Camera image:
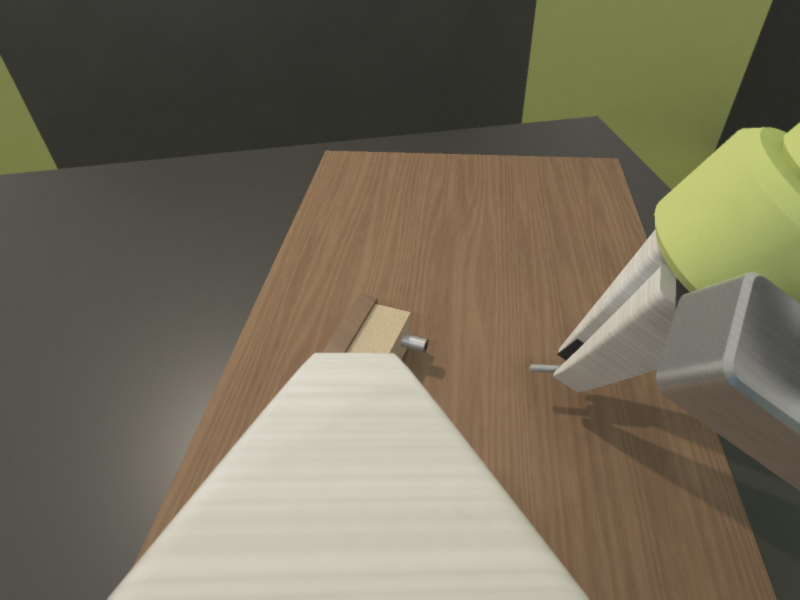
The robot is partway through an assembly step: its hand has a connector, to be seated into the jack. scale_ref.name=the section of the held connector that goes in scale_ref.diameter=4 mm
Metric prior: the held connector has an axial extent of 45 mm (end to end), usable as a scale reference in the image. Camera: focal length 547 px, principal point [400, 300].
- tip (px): [529, 368]
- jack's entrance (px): [426, 345]
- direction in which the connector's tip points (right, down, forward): [-0.99, -0.03, 0.14]
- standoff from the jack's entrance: 54.5 mm
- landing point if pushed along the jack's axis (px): [424, 341]
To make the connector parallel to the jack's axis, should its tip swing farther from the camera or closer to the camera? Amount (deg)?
Can't tell exactly from this view: probably between 6° closer and 26° farther. A closer look or another angle would help.
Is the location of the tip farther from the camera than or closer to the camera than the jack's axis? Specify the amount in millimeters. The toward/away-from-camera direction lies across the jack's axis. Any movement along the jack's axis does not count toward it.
Unclear from this view: somewhere between 10.0 mm closer and 1.0 mm farther. I'd look again from closer, or from another side.
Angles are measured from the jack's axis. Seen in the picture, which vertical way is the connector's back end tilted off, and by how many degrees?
Up, 12°
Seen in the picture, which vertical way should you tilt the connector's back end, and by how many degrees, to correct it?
Down, 12°
